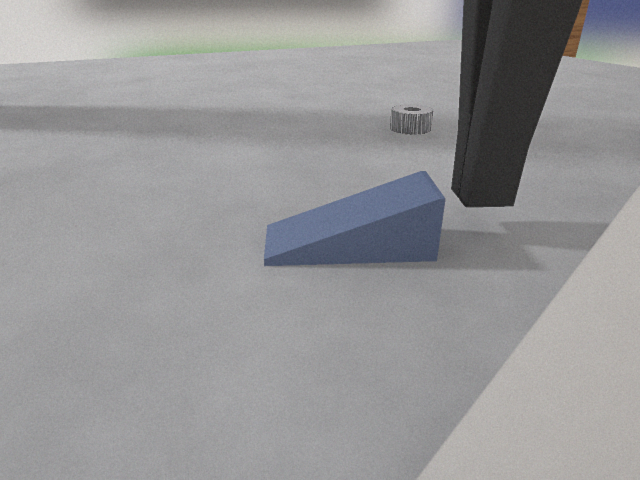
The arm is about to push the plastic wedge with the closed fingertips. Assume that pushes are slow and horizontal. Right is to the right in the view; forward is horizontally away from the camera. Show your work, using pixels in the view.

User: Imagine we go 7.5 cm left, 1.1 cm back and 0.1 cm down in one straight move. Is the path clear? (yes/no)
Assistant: Path of the gripper's tip: (481, 196) to (297, 210)
Height above the table: 1.5 cm to 1.3 cm
After 1.5 cm, a finger hits the plastic wedge at (424, 170).
Answer: no
